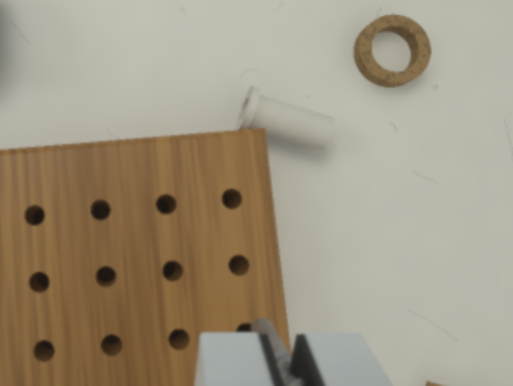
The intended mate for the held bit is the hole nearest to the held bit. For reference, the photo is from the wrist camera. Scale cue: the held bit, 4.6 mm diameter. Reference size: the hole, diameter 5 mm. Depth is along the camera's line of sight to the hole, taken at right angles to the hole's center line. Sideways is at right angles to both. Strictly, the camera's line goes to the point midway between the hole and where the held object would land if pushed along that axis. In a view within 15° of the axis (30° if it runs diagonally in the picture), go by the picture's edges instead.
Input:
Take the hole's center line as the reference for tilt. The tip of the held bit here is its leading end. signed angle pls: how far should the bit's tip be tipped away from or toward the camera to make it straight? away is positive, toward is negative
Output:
-6°
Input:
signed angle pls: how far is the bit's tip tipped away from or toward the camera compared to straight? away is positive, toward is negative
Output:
+6°
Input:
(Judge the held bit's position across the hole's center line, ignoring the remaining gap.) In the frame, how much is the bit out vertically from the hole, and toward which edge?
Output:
2.9 mm, toward the top edge
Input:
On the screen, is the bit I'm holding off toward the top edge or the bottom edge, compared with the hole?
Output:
top
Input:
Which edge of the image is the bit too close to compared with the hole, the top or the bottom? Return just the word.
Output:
top
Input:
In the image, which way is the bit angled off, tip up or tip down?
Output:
Tip up
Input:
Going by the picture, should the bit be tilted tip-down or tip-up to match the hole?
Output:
tip-down
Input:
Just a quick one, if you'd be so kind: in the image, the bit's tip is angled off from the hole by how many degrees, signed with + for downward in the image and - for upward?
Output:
-8°
